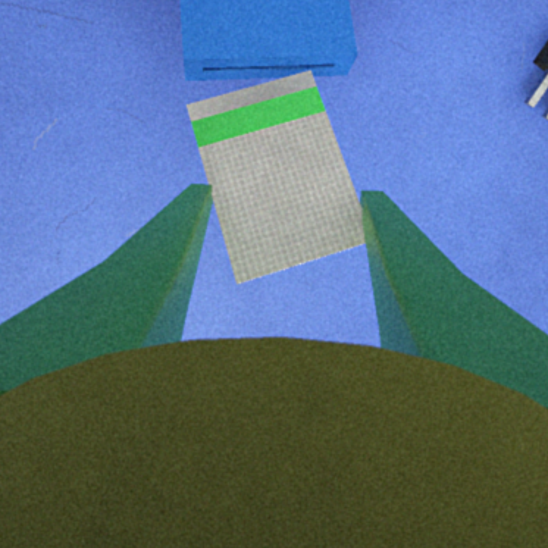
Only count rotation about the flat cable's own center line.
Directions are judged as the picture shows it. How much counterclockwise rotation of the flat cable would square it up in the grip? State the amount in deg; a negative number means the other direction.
-1
